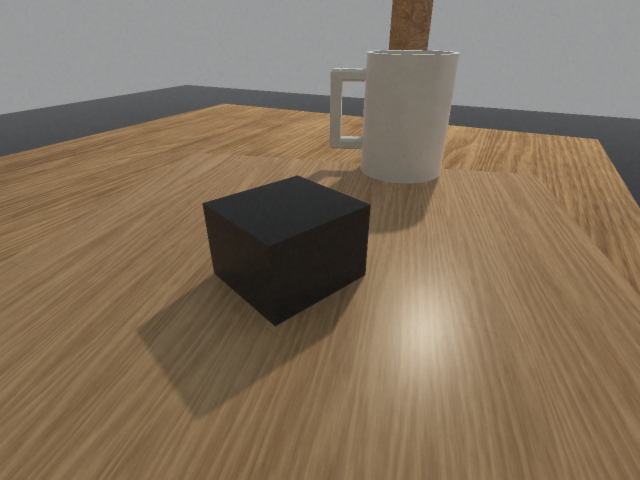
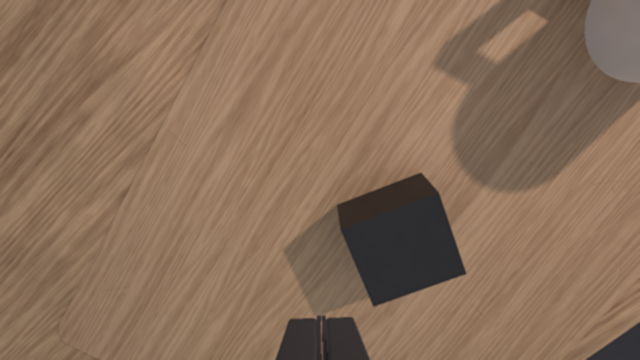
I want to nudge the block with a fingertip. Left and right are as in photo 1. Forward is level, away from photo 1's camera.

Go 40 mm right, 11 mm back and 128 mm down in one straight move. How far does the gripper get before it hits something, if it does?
About 126 mm
